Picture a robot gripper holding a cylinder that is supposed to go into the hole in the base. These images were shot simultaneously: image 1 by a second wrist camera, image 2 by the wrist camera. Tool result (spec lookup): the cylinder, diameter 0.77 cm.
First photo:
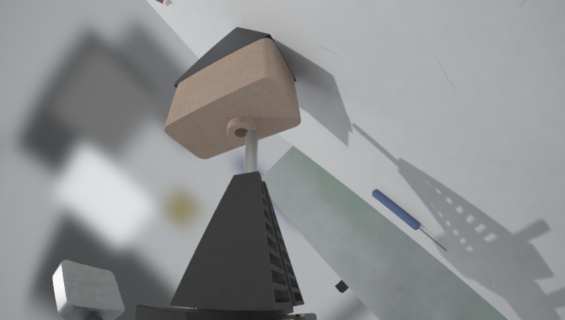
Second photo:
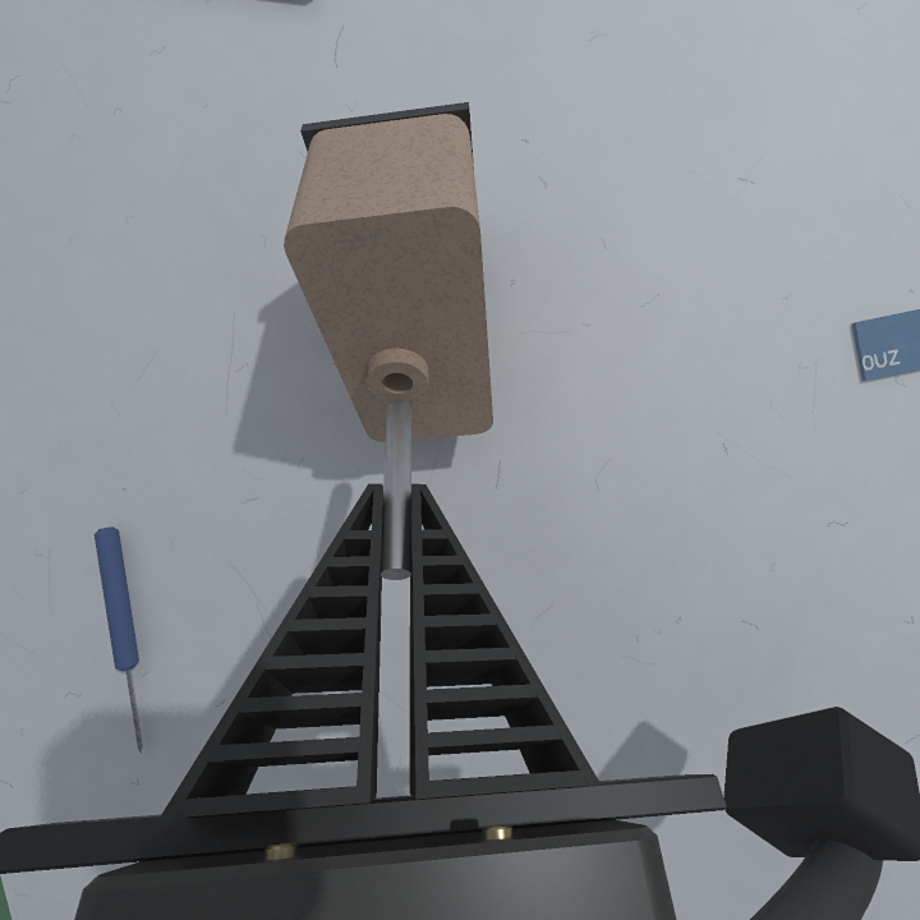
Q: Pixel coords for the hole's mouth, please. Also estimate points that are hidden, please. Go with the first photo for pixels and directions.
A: [241, 132]

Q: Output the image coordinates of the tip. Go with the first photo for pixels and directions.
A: [252, 131]

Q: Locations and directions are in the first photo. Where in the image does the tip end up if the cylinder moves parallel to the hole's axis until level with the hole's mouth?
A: [252, 130]

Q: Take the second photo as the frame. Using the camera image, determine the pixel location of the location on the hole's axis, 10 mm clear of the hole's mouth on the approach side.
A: [396, 409]

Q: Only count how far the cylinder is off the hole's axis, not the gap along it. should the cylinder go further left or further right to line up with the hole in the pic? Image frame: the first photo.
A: further left

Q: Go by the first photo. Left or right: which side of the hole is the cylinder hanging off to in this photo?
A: right

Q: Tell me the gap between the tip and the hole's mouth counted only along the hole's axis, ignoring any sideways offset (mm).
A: 1 mm

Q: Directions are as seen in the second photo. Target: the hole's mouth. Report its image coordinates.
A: [397, 383]

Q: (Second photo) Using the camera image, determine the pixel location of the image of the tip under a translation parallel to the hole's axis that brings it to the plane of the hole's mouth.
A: [399, 399]

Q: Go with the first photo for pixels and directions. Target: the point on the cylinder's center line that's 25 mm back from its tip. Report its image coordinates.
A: [250, 164]

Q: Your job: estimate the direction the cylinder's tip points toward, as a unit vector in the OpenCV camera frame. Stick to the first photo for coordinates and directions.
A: [-0.03, -0.84, 0.54]

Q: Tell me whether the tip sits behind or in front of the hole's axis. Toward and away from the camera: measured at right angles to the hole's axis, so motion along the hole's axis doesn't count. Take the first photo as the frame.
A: In front

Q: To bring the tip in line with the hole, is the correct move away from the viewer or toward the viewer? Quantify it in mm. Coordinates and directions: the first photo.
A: Away, 3 mm

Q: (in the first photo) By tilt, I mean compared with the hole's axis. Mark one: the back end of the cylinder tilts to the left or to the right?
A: left

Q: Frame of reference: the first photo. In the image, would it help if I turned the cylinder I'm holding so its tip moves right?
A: No

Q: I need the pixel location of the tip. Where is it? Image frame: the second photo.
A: [399, 402]

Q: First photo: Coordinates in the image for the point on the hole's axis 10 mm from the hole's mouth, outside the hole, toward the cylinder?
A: [241, 145]
